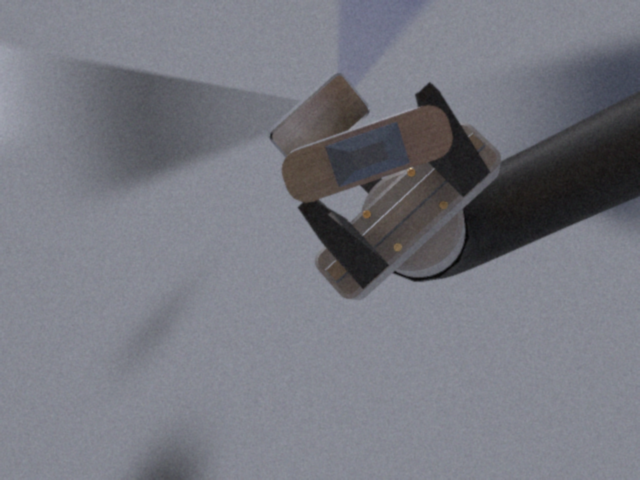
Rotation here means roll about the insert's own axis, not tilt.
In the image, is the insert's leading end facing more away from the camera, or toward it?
toward

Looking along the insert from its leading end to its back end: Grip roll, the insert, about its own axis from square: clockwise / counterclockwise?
clockwise

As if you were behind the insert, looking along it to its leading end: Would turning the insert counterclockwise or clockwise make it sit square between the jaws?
clockwise
